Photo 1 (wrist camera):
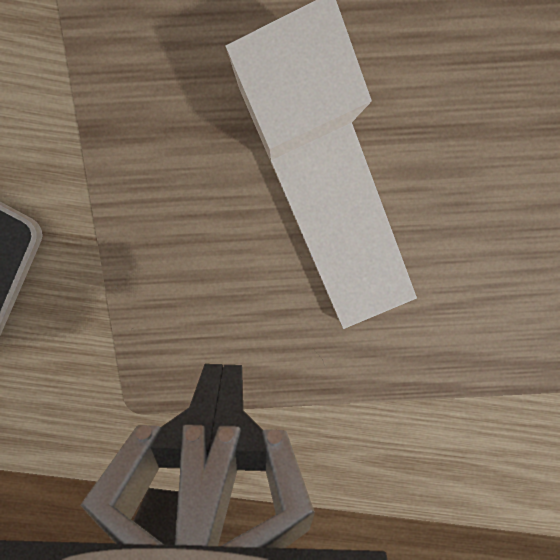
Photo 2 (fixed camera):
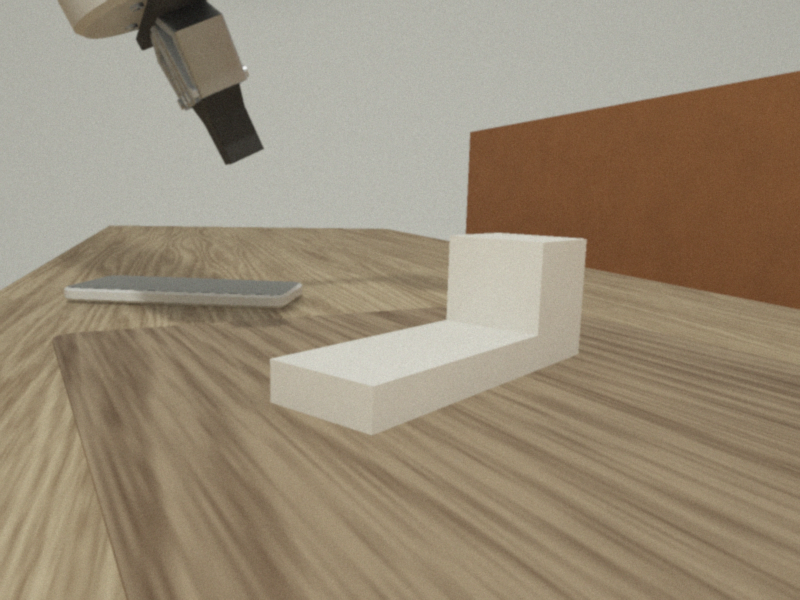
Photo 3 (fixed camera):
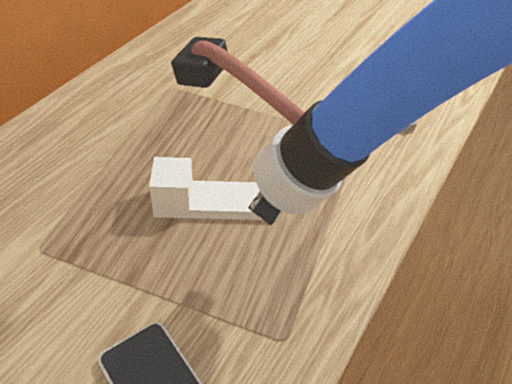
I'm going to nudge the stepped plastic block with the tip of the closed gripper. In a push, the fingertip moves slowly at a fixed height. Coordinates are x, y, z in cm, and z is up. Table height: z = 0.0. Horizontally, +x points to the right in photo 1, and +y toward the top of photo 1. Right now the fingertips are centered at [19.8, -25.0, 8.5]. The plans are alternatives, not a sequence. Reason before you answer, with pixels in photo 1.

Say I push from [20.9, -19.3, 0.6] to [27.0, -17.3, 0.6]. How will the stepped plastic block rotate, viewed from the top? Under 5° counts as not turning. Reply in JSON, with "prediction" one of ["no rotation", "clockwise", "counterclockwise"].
Center of mass: [318, 156]
Path: [259, 220] to [367, 184]
Looking along the push, its line passes 2.2 cm right of the center of mass.
Pushing on the right turns it counterclockwise.
Answer: {"prediction": "counterclockwise"}

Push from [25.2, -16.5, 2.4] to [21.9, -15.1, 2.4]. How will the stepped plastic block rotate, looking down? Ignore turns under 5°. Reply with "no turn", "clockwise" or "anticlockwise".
Center of mass: [318, 156]
Path: [341, 166] to [276, 137]
Looking along the push, its line passes 0.1 cm left of the center of mass.
That leaves almost no lever to turn it.
Answer: no turn

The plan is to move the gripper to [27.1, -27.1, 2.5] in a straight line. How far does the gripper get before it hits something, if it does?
Path of the gripper's tip: [224, 375] to [367, 357]
Height above the table: 8.5 cm to 2.5 cm
Nothing is in the way.
Answer: All the way

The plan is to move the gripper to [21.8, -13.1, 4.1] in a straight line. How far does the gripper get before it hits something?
Path of the gripper's tip: [224, 375] to [275, 82]
Height above the table: 8.5 cm to 4.1 cm
After 9.4 cm, a finger hits the stepped plastic block at [269, 149].
Answer: About 9.4 cm
